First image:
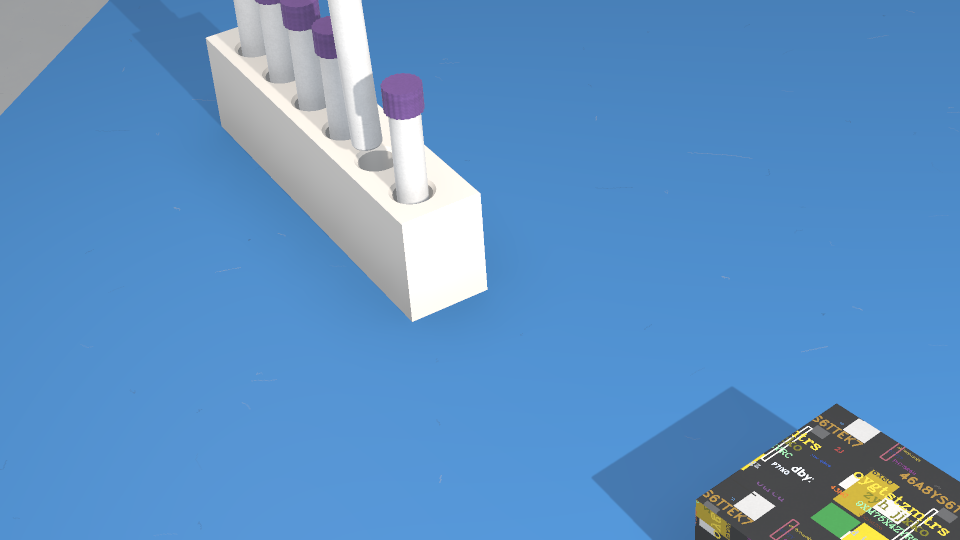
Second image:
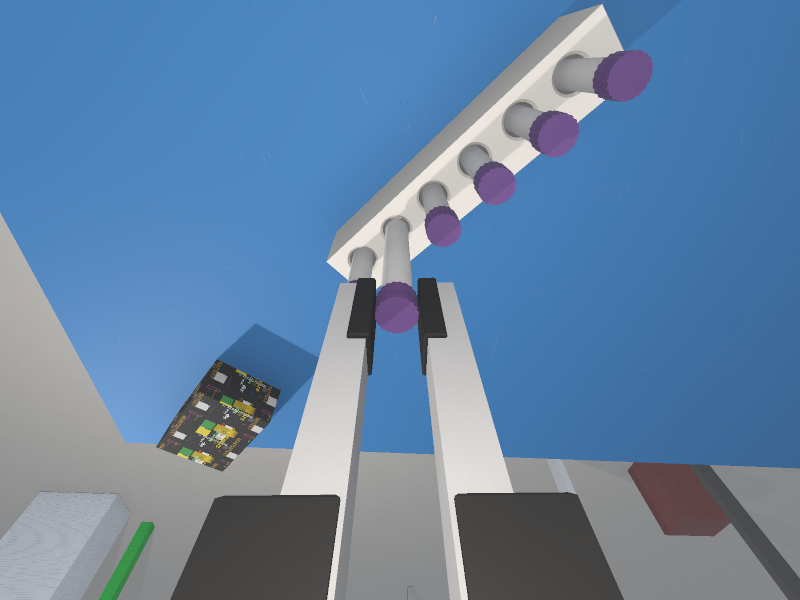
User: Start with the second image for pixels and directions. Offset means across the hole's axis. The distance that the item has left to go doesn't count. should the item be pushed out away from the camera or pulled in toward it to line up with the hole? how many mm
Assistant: pushed out away from the camera, 3.5 mm
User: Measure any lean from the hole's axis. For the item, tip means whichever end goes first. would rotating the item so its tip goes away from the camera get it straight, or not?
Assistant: no
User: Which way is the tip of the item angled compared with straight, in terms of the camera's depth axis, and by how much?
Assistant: Away from the camera, 2°
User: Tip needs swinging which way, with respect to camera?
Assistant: Toward the camera.
